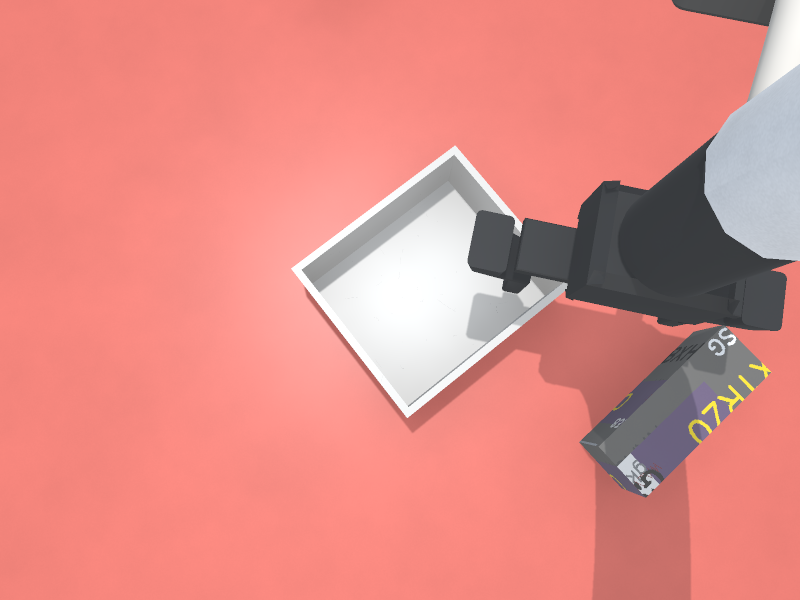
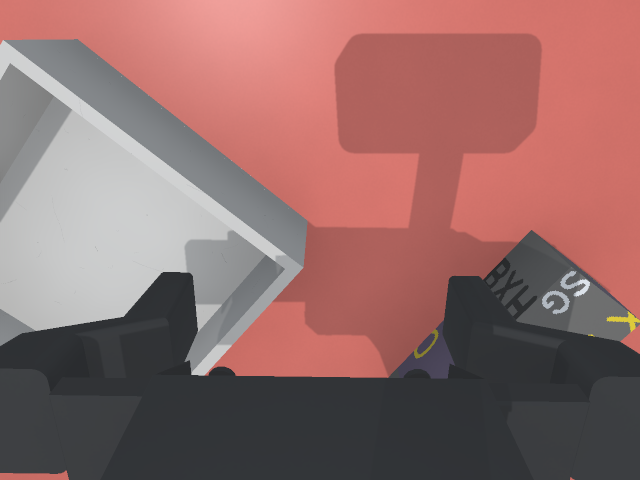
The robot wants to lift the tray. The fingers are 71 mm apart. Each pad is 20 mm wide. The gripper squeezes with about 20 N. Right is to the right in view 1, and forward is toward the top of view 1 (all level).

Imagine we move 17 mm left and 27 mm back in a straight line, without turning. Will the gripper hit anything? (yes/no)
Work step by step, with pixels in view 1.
Path of the gripper's tip: (590, 290) to (560, 342)
Height above the table: 57 mm to 57 mm
Nothing is in the way.
Answer: no
